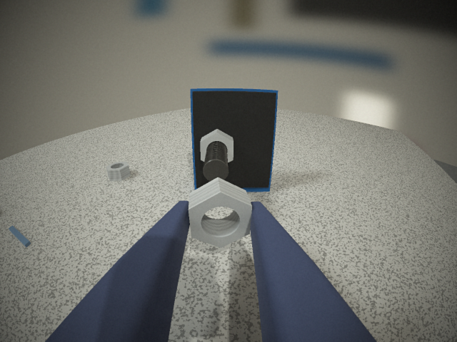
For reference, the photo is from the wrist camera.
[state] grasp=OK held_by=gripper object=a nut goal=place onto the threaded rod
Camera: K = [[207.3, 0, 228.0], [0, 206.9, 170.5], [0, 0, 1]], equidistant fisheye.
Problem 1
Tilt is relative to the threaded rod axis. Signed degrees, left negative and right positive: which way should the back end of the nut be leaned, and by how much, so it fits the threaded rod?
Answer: -5°
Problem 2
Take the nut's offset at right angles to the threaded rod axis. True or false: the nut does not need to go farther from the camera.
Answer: True
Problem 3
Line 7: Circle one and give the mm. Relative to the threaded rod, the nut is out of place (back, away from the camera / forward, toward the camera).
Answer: Back, away from the camera, 4 mm
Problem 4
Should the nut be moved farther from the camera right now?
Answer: No
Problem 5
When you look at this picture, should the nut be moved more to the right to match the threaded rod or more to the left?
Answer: left
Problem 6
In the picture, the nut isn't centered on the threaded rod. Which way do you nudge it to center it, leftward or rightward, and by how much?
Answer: Leftward, 2 mm
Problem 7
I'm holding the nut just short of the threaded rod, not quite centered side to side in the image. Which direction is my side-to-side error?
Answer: Rightward.
